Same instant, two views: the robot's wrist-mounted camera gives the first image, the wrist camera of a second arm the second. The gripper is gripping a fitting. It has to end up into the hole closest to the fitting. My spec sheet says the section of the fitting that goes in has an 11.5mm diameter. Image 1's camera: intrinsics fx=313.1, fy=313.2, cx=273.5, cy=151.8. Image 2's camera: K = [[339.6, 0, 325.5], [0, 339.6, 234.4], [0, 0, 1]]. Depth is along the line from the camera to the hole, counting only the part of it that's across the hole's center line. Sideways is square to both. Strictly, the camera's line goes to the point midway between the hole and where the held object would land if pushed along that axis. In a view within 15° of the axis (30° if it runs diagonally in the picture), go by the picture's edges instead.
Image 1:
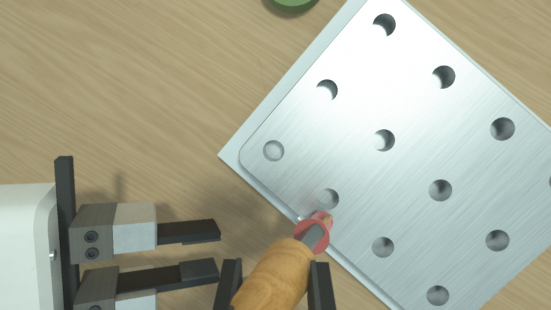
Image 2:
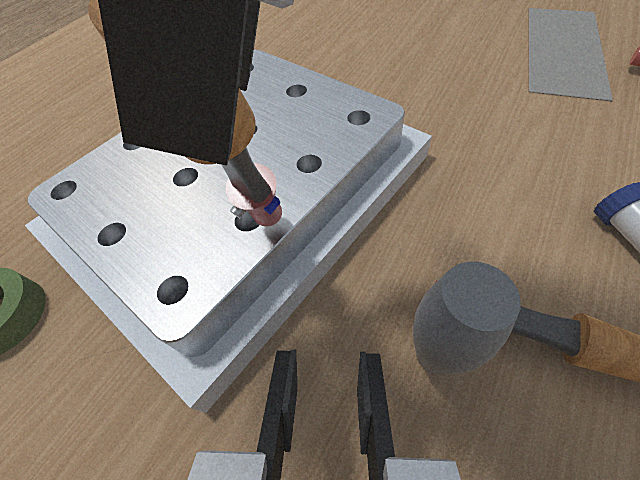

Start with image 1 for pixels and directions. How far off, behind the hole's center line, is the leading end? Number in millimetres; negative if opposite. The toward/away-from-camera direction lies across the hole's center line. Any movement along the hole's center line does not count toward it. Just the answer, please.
9.2
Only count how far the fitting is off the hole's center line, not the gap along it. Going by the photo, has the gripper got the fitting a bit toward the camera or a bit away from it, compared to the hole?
A bit away from the camera, 9.2 mm.
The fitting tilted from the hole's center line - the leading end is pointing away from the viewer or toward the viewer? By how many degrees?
away, 4°
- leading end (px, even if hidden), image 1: (322, 221)
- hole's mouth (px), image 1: (328, 199)
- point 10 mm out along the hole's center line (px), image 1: (329, 204)
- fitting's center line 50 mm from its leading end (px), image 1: (294, 259)
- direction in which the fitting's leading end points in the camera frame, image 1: [0.36, -0.09, 0.93]
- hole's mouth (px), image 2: (248, 219)
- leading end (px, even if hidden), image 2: (268, 213)
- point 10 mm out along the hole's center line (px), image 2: (241, 204)
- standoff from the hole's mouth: 7.5 mm
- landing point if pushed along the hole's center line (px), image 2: (272, 224)
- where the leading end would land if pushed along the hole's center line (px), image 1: (321, 216)
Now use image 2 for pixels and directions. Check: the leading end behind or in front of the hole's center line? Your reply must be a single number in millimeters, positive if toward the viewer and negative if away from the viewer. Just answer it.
6.7
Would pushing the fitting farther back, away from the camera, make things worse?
No
